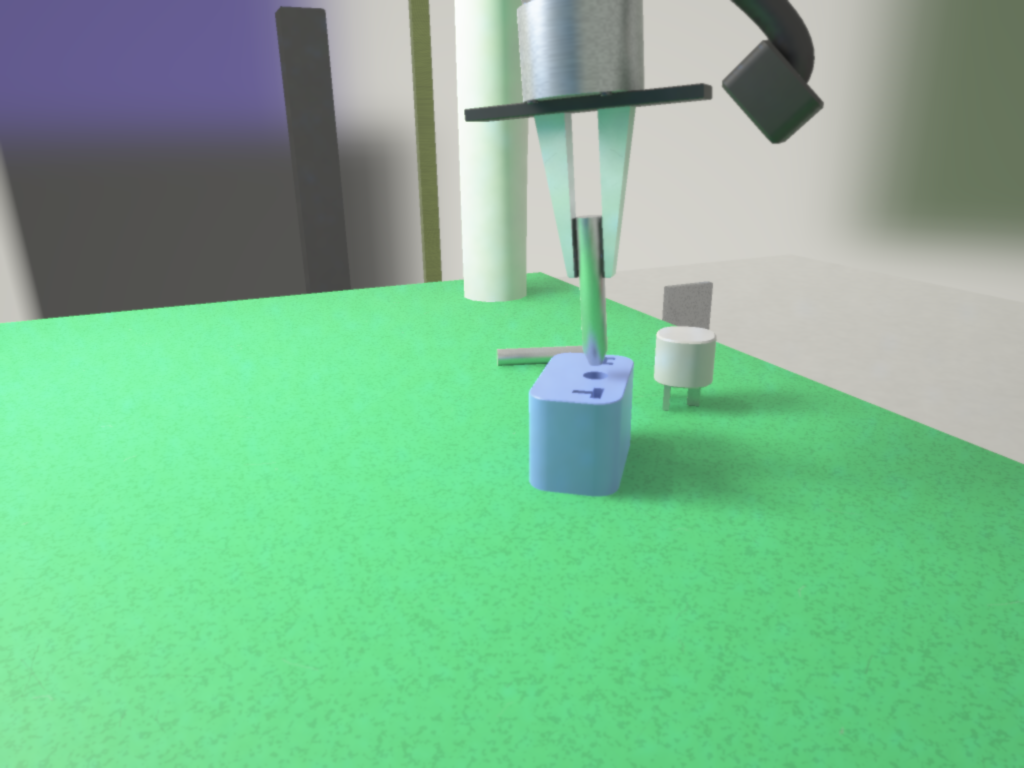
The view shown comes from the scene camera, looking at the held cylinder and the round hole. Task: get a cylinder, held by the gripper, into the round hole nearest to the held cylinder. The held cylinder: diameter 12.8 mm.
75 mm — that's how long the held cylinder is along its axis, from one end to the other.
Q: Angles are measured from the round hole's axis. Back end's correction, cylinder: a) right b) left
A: a
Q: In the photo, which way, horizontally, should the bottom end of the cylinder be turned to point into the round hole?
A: Left
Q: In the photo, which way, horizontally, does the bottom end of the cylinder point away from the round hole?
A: Right
